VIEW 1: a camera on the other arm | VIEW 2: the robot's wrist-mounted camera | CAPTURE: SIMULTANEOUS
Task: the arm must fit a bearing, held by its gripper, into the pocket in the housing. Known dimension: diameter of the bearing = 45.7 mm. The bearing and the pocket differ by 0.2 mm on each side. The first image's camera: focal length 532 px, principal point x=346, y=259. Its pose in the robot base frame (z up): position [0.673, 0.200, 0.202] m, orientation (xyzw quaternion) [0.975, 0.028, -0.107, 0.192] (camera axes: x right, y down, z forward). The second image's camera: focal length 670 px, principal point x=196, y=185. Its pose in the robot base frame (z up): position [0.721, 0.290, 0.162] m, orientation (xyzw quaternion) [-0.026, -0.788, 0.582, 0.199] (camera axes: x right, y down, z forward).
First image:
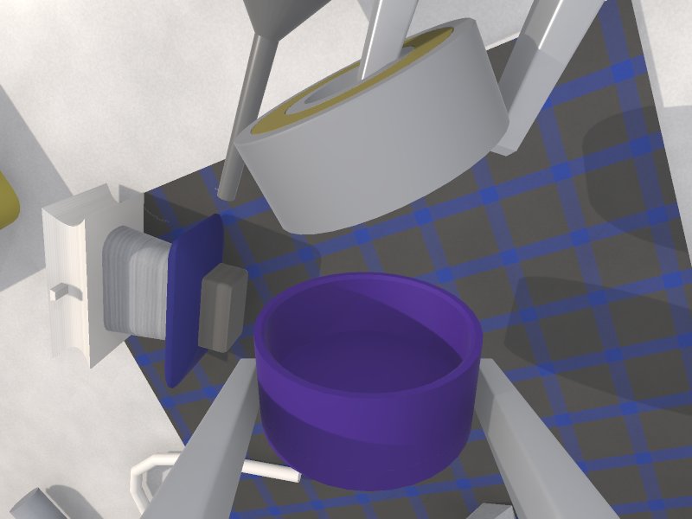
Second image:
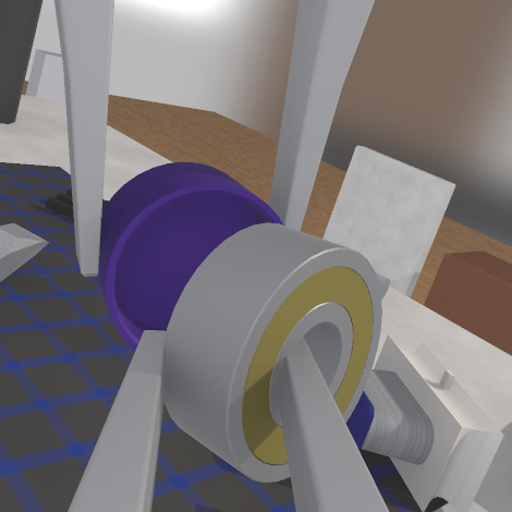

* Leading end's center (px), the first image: x=387, y=165
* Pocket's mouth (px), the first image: x=367, y=323
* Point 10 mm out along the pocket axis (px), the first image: x=368, y=284
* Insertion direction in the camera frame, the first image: [0.00, 0.90, 0.44]
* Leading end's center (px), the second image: x=246, y=331
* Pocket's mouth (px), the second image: x=203, y=279
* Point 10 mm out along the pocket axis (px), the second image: x=215, y=295
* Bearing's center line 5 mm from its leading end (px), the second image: x=264, y=340
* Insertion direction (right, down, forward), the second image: [-0.29, -0.26, 0.92]
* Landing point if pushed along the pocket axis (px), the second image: x=193, y=262
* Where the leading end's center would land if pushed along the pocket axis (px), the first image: x=381, y=334
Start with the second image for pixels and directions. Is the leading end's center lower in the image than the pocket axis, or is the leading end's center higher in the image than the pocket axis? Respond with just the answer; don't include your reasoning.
Higher
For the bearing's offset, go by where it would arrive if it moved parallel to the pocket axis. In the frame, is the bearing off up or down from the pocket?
up
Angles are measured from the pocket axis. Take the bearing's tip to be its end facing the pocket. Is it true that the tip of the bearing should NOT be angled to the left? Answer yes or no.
yes
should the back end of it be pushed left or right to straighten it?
left
